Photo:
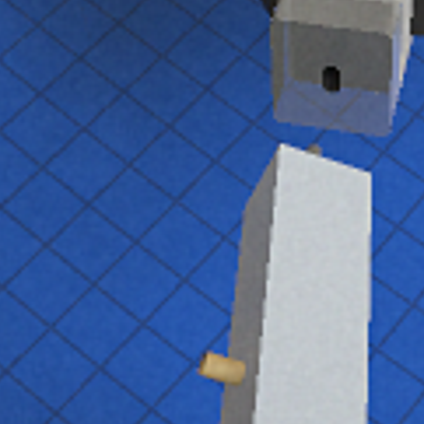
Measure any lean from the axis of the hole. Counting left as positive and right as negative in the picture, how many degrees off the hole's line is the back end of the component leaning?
-8°

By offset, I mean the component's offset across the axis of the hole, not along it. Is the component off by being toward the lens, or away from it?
Away from the lens, 2 mm.

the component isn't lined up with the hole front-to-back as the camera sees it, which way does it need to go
forward, toward the camera

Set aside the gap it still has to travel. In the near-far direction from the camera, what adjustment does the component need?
Move it nearer the camera.

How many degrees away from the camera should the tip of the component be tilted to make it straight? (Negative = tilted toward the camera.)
-6°

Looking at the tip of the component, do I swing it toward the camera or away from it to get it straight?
Toward
